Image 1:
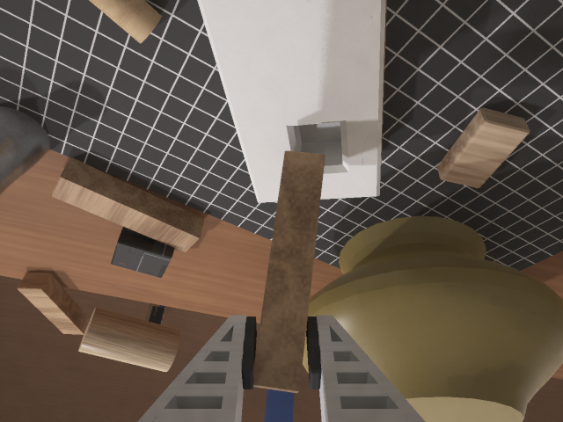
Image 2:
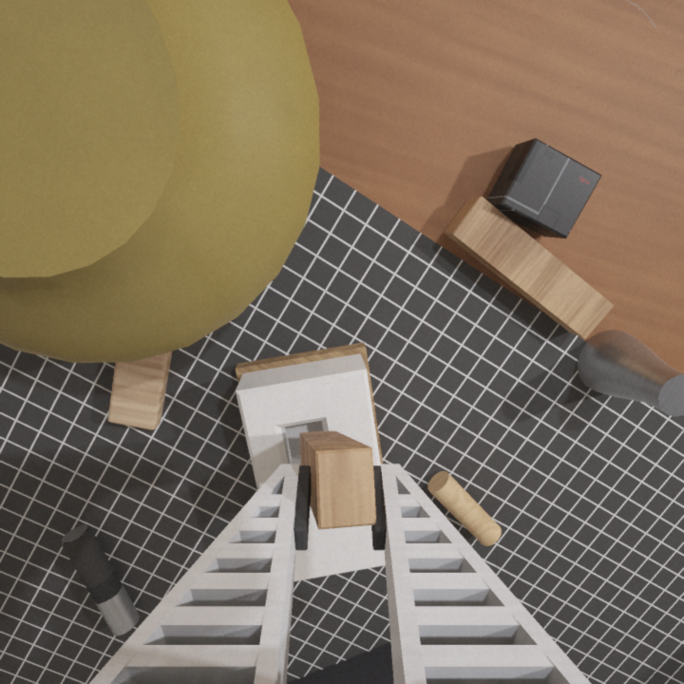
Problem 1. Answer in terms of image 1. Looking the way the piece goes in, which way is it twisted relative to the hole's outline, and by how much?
Clockwise, 8°
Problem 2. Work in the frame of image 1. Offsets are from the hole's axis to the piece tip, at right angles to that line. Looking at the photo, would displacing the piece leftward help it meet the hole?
No
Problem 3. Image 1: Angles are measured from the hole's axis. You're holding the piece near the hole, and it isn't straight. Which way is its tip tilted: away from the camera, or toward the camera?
toward
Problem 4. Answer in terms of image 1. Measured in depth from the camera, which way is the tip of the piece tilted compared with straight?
Toward the camera
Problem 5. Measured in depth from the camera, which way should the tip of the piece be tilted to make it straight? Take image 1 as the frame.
Away from the camera
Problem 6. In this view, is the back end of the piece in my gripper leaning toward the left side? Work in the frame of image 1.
Yes
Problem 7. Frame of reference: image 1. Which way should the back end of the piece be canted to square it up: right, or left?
It should be canted right.
